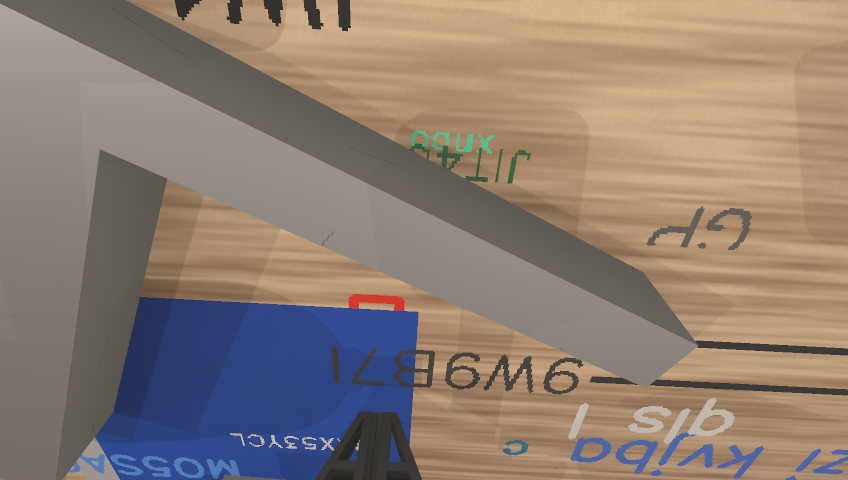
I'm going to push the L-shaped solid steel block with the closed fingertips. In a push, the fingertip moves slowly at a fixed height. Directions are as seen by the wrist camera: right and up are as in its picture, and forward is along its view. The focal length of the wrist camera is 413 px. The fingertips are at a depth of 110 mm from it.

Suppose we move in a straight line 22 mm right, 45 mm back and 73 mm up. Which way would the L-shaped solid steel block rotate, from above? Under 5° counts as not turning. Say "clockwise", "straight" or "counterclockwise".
counterclockwise
